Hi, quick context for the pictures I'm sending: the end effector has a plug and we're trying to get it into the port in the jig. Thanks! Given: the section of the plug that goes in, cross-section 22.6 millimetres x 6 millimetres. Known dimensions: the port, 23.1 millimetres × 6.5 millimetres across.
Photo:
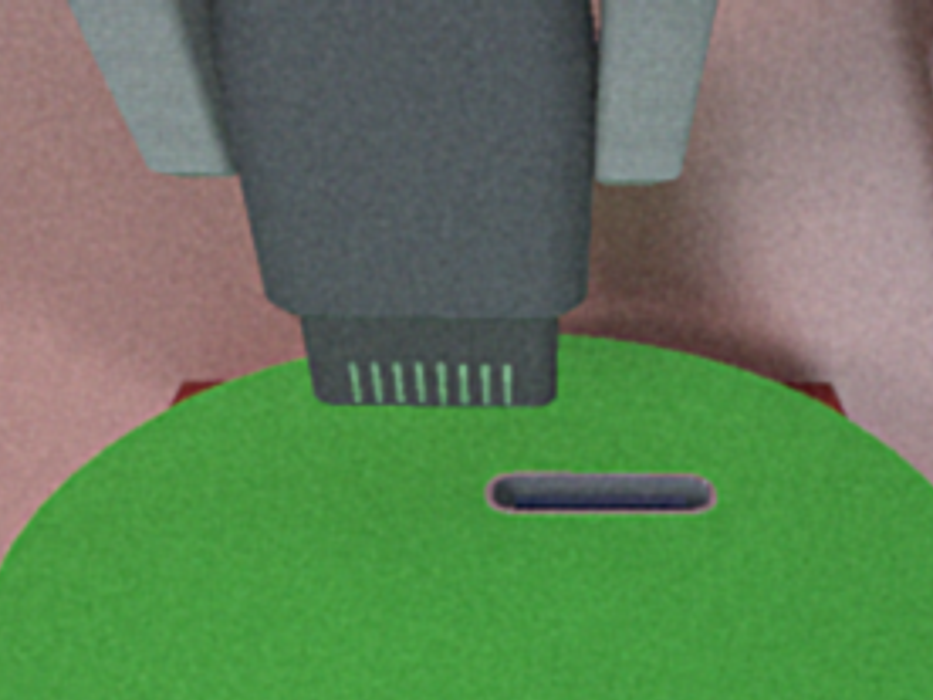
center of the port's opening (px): [600, 493]
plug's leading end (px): [436, 392]
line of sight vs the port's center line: 58°
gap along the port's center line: 11.8 mm
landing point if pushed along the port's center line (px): [445, 504]
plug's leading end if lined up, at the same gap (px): [608, 381]
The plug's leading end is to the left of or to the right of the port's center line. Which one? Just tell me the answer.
left
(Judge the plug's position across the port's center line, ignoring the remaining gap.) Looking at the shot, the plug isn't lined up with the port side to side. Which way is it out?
Left
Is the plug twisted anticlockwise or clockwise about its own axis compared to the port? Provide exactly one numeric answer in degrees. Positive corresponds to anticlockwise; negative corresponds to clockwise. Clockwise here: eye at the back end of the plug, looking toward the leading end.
-1
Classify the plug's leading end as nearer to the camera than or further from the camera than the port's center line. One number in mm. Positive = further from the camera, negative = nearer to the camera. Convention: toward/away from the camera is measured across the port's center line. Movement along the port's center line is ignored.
-2.1
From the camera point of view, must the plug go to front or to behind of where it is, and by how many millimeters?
To behind, 2.1 mm
